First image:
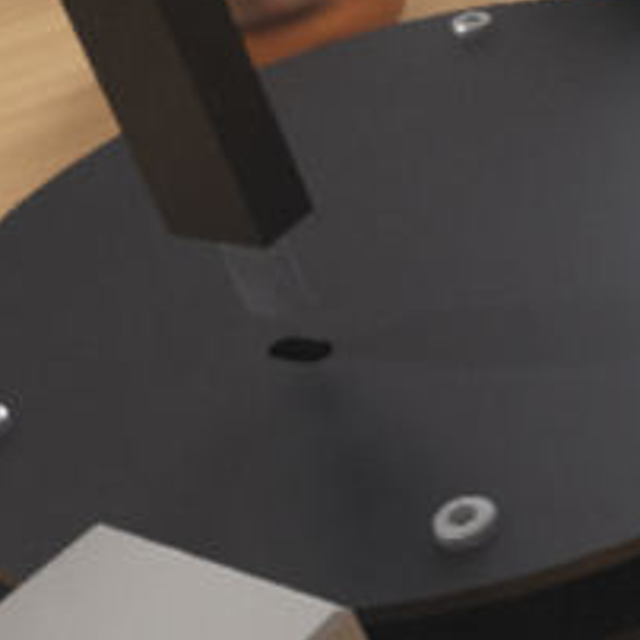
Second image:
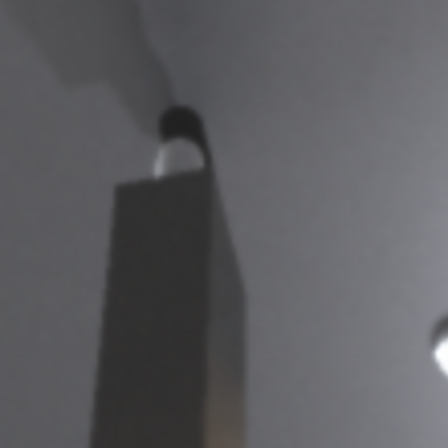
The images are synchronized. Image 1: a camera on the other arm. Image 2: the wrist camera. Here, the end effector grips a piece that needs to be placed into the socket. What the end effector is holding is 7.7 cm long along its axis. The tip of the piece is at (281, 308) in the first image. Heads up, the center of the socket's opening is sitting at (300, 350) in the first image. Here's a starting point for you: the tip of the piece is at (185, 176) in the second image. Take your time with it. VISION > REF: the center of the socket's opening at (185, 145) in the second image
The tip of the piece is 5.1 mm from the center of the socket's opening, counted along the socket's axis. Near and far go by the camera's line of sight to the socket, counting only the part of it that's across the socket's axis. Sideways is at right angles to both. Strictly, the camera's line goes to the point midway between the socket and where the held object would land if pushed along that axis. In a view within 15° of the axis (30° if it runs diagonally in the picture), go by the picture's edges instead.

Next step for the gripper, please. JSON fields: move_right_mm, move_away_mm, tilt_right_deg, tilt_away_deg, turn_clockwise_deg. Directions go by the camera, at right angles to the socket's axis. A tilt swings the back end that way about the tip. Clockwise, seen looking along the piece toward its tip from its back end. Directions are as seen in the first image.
{"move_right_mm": 0.0, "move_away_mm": -0.1, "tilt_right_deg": -1, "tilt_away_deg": 0, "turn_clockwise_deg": 0}
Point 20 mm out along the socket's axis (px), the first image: (220, 174)
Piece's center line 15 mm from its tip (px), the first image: (220, 172)
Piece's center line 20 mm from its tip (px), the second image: (178, 321)
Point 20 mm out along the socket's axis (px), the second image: (182, 279)
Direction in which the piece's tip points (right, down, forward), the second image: [0.01, -0.37, 0.93]
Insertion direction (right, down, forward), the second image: [0.00, -0.37, 0.93]
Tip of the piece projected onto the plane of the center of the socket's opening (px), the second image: (186, 146)
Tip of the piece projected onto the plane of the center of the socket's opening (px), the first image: (300, 349)
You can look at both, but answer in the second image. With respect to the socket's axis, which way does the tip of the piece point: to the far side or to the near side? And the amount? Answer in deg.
0°
